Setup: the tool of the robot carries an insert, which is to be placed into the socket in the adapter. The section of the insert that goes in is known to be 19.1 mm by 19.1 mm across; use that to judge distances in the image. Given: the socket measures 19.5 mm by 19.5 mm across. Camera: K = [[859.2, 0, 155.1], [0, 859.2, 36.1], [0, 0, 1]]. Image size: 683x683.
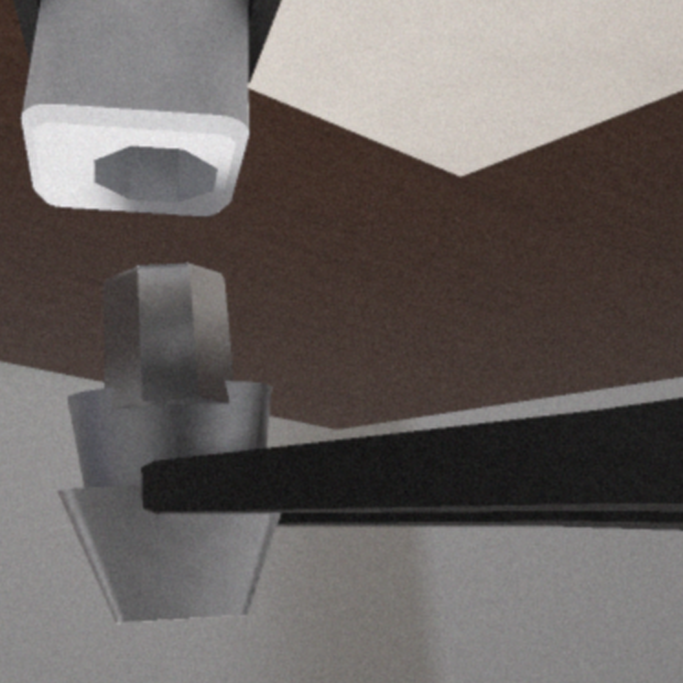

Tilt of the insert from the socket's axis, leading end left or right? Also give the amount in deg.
6 deg left

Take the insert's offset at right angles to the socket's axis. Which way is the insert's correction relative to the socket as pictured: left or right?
Left

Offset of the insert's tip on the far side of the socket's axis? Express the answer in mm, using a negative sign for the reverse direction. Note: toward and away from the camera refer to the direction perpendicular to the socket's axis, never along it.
11.6

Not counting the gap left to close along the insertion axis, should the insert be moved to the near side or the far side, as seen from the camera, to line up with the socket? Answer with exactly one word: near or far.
near
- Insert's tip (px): [163, 284]
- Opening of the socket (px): [154, 175]
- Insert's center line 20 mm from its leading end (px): [170, 416]
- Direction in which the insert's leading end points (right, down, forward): [-0.05, -0.82, 0.57]
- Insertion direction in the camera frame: [0.06, -0.82, 0.58]
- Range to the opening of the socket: 14.0 cm
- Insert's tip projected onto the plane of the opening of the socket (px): [167, 206]
